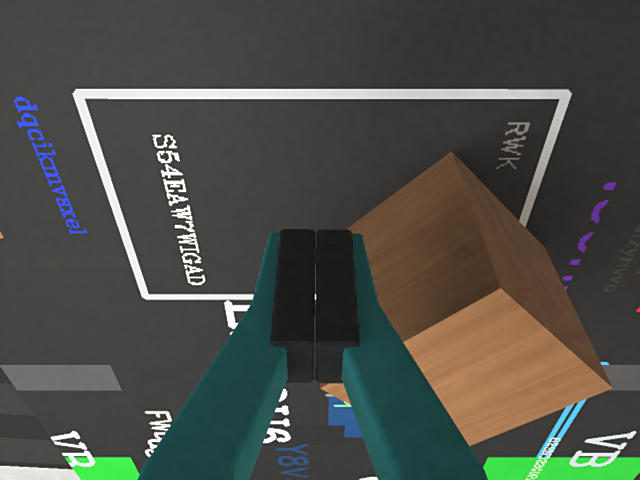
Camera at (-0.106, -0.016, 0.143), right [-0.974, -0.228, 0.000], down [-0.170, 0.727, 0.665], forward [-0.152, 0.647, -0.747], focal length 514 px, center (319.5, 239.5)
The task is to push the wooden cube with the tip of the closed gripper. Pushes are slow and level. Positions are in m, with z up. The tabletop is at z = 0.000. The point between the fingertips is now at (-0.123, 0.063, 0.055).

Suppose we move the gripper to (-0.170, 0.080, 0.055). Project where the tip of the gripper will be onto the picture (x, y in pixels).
(470, 322)

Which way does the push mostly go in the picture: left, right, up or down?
right

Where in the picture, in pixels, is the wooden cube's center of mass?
(447, 309)

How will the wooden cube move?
It slides, and turns clockwise by about 20° (seen from above).

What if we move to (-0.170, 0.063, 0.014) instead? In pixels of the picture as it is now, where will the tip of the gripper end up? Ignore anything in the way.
(464, 183)

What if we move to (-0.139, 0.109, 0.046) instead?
(332, 343)
